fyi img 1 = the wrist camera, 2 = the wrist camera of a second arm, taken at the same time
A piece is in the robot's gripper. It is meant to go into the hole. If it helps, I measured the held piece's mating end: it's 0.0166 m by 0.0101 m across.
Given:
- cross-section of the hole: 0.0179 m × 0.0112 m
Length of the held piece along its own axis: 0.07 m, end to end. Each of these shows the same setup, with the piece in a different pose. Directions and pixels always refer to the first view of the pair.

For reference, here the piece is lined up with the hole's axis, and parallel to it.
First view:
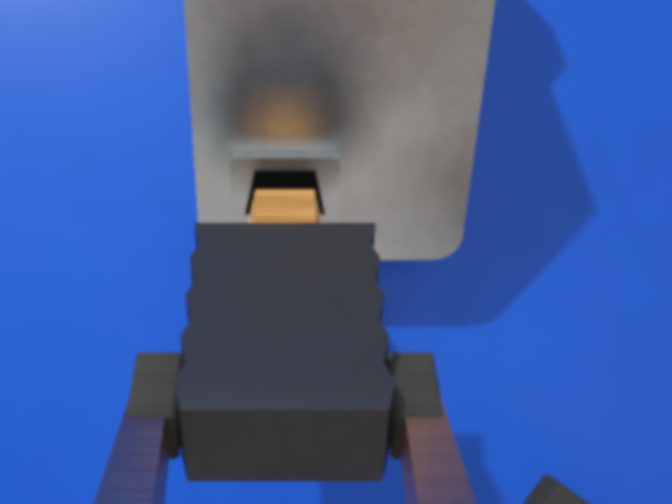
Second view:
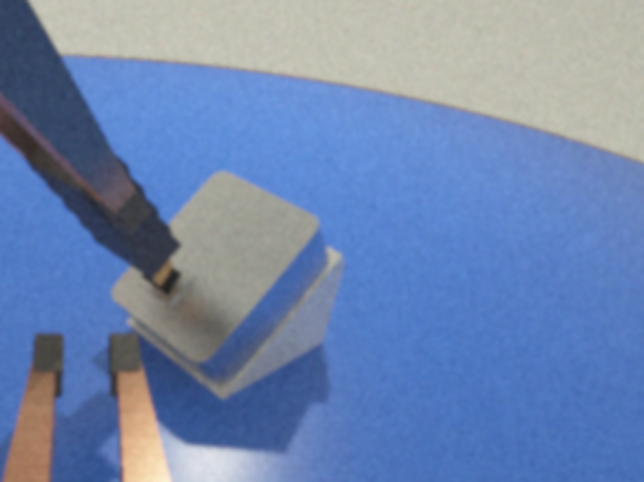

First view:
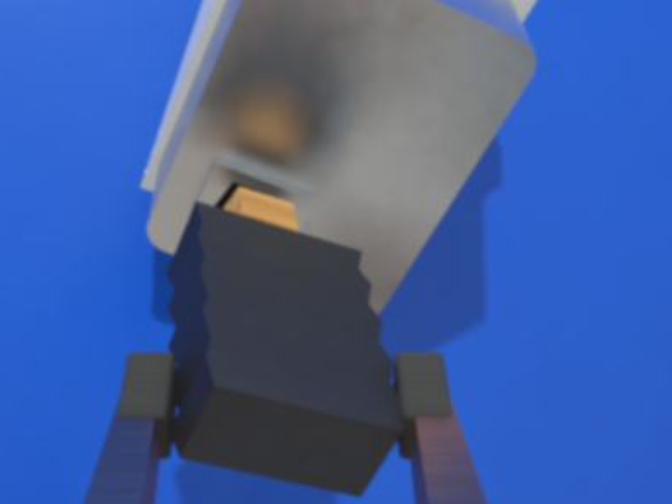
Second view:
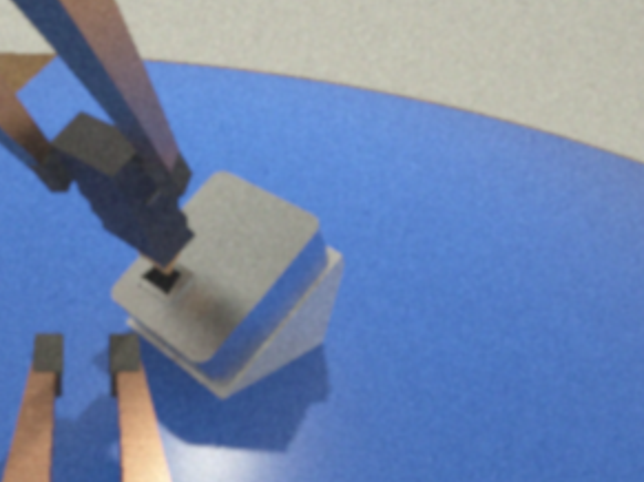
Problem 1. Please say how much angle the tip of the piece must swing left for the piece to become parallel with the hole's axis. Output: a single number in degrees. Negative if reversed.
-6
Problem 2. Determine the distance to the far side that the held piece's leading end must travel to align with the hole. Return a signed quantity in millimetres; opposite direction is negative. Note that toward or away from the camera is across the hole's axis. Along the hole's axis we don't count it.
+4.7
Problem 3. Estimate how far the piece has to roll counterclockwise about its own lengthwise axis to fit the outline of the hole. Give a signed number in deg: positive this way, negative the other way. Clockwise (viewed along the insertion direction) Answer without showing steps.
-1
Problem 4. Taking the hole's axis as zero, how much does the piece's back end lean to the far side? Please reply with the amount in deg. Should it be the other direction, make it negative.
-1
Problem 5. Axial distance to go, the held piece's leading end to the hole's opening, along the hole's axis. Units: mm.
7.7 mm

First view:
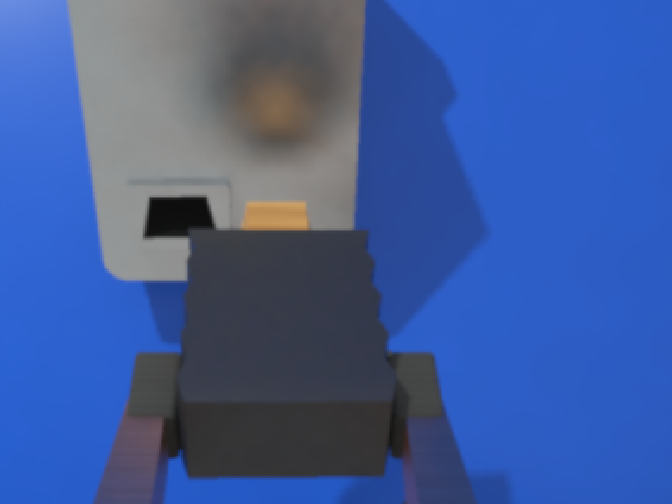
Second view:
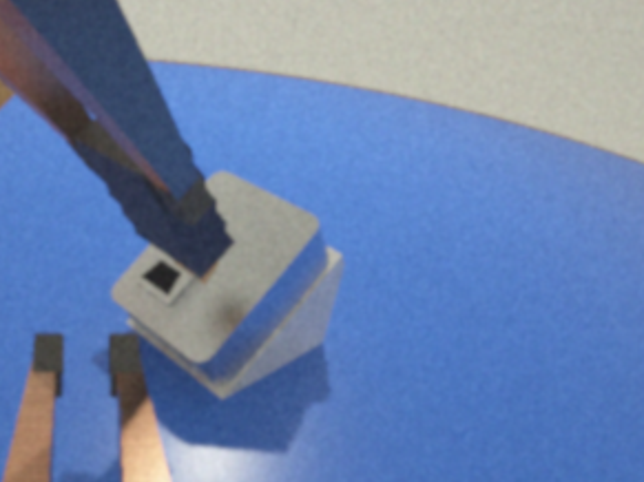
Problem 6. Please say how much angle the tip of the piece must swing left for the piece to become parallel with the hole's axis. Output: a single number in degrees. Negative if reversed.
-1
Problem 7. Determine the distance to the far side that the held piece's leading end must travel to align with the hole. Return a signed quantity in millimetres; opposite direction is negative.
+10.1
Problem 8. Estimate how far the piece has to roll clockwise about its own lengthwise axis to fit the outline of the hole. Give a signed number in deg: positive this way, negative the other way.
-1
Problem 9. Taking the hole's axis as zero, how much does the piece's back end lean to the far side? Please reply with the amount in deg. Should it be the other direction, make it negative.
-2
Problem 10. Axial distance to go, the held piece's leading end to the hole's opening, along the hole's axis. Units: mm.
15.2 mm
